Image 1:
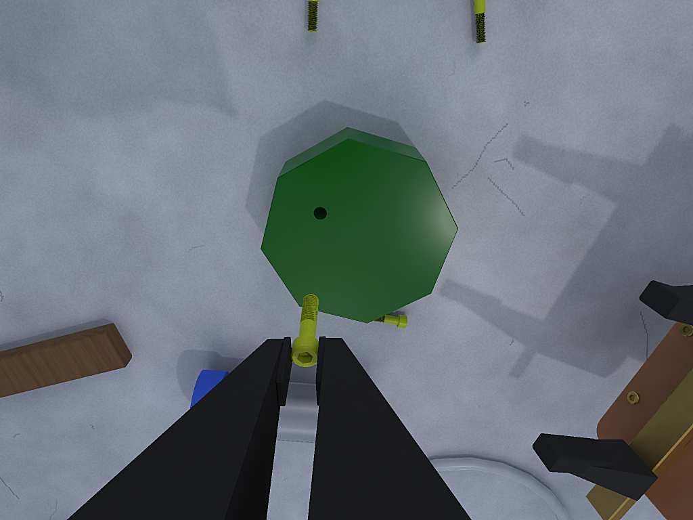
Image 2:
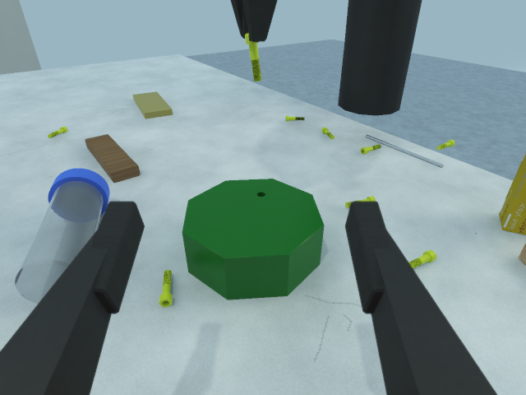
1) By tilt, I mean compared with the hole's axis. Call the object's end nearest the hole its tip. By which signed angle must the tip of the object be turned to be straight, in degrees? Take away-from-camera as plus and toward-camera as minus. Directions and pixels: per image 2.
-2°

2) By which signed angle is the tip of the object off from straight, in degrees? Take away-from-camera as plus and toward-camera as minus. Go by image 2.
+2°

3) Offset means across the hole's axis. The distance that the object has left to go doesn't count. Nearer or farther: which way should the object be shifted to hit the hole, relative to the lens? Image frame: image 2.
Farther

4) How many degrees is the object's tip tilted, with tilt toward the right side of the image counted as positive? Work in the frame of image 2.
7°

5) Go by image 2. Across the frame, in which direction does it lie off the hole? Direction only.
left

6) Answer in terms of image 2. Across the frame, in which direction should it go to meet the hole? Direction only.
right
